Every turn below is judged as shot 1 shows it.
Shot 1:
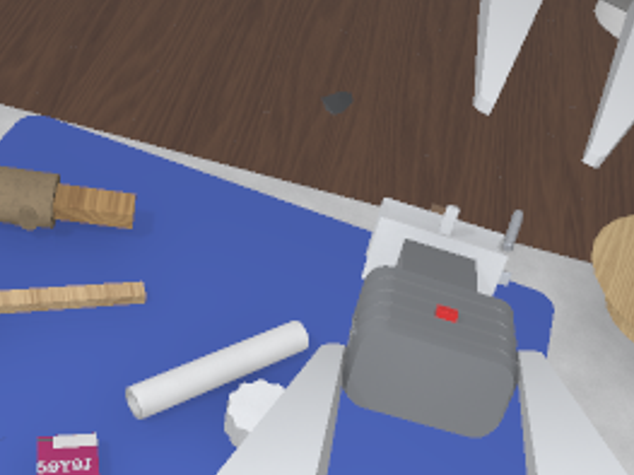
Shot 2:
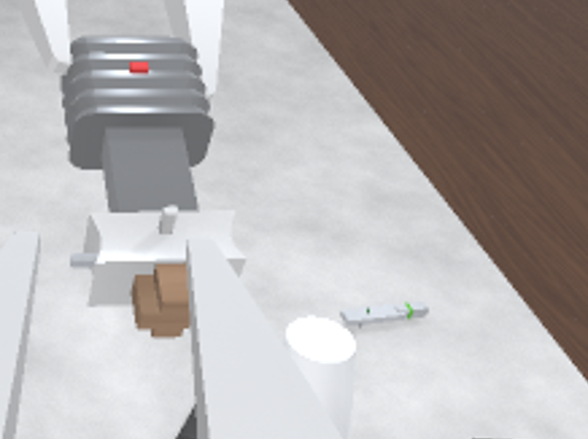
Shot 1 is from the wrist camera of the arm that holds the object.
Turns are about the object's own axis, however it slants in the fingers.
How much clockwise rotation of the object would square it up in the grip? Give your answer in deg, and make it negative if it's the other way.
-16.4

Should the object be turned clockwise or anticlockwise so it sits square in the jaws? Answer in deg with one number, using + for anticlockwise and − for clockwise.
16.4

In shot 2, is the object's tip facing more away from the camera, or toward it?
Toward
